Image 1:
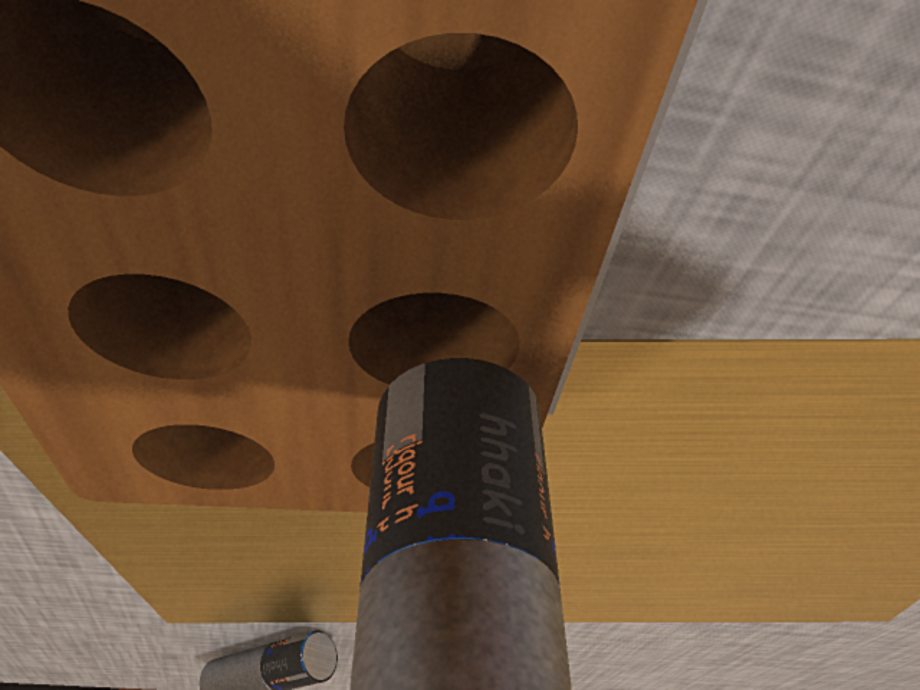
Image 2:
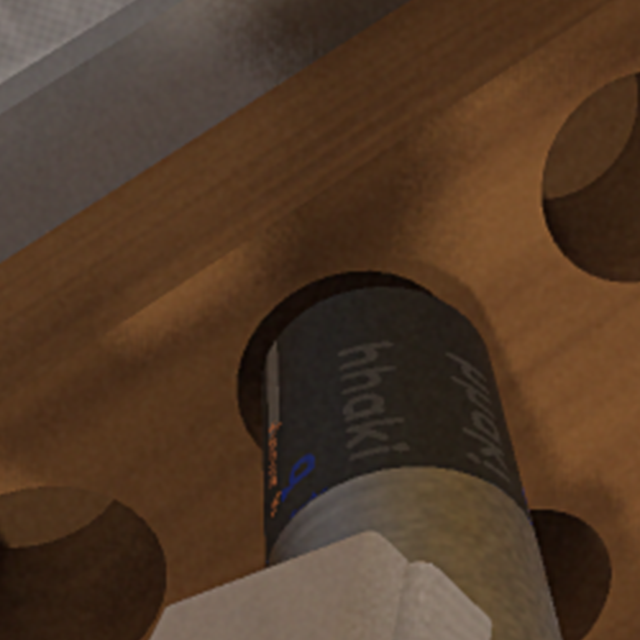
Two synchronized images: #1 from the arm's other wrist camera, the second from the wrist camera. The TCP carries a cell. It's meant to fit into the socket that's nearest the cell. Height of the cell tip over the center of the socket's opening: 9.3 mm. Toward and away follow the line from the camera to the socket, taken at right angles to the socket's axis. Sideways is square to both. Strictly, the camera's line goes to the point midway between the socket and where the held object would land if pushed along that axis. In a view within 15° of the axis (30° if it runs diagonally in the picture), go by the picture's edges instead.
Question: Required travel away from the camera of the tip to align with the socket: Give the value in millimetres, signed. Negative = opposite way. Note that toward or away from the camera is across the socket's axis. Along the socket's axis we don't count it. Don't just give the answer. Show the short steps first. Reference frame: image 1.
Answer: Image 1: tip at (458, 416), socket at (434, 347)
Image 2: tip at (378, 382), socket at (354, 377)
Let g be the gap along the axis, d the offset away from image 1's camera, and s the offset to the right in image 1
s ≈ 3.3 mm
In image 1 it looks 8.9 mm out along the axis: 0.81 g + 0.58 d - 0.01 s = 8.9
In image 2 it looks 1.7 mm across the axis (right is positive): 0.99 d - 0.17 s = 1.7
Solving: g = 9.4 mm, d = 2.3 mm
=> -2.3

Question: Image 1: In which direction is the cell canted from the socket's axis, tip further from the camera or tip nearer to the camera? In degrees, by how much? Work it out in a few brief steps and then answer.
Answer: If it were straight, the cell would be seen about 59° from end-on
It's seen about 46° from end-on
Its tail end leans 59 - 46 = 13° nearer to the camera, so its tip points further from the camera
=> Further, 13 degrees
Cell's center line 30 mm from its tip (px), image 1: (460, 629)
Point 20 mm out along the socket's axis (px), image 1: (431, 483)
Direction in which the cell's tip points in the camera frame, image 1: [-0.01, -0.65, 0.76]
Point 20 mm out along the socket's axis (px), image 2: (412, 475)
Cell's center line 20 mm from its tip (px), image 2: (397, 520)
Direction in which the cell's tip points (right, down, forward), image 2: [-0.24, -0.53, 0.81]
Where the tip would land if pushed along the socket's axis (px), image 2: (353, 341)
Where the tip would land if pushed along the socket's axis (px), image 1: (458, 357)
